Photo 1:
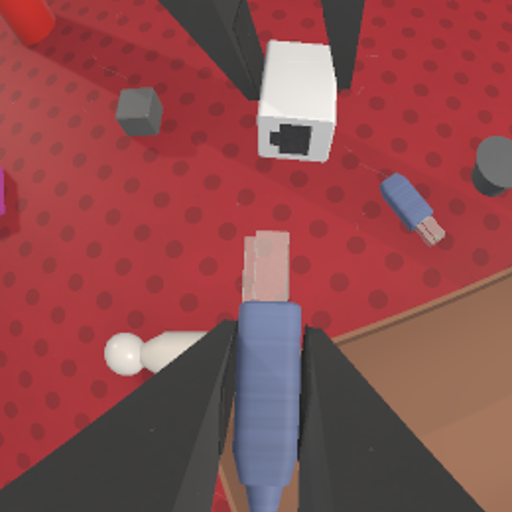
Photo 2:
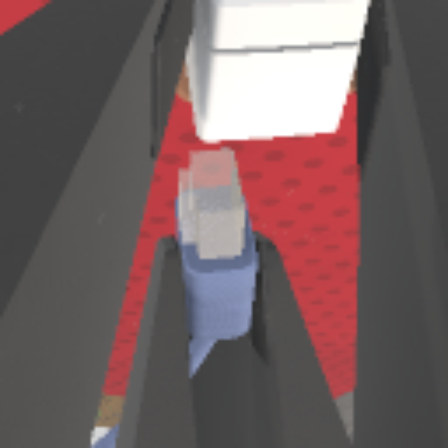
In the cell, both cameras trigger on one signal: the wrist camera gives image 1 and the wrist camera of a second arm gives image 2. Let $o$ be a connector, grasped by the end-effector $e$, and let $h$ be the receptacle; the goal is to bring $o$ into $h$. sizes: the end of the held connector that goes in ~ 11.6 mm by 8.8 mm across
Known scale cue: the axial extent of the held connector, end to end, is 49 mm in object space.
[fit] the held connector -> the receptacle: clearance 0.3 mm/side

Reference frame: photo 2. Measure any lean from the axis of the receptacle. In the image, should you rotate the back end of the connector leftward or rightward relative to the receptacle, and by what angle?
Leftward, 3°
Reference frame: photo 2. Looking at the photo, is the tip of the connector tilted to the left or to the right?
To the left.
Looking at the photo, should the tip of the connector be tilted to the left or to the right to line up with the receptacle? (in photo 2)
To the right.
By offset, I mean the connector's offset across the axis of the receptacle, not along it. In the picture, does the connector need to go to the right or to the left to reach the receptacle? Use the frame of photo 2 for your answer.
It needs to go to the right.
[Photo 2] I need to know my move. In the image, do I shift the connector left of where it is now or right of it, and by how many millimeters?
Right of it, 3 mm
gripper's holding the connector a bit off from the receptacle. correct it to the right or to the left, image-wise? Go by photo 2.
to the right
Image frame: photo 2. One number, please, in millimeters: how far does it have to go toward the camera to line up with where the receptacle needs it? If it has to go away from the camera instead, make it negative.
+1 mm
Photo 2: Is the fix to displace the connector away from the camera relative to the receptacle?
No
